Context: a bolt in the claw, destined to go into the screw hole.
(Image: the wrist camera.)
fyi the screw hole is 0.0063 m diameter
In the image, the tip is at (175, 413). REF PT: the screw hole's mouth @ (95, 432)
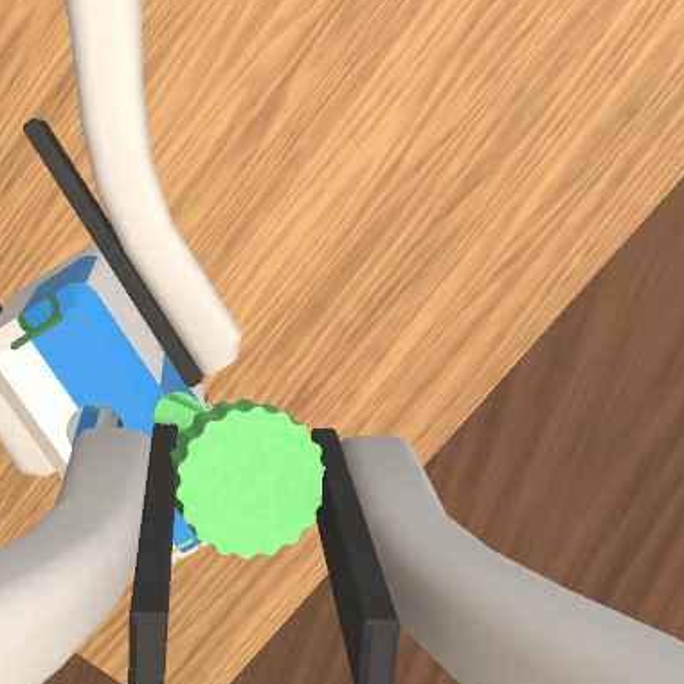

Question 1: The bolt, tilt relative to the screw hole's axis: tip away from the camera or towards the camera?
Away

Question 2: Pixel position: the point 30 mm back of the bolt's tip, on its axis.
(232, 465)

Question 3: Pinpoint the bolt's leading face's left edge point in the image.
(153, 410)

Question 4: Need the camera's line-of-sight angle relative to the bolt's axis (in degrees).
12 degrees

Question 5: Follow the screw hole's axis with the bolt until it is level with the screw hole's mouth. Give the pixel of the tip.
(175, 410)

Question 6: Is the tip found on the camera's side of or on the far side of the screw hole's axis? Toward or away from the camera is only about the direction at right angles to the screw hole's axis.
Camera's side

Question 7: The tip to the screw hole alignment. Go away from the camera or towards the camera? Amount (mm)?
Away, 3.9 mm

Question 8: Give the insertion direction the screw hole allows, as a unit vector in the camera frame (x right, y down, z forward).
[0.00, -0.31, 0.95]

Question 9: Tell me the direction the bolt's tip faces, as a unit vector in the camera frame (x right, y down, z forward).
[-0.18, -0.15, 0.97]

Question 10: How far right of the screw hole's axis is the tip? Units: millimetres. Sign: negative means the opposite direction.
8.2

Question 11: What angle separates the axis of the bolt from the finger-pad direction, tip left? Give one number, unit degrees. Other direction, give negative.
10

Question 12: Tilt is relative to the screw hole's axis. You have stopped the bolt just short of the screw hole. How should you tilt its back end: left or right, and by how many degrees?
Left, 9°

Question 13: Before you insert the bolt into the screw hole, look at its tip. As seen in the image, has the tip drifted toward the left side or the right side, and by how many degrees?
The left side, 9 degrees
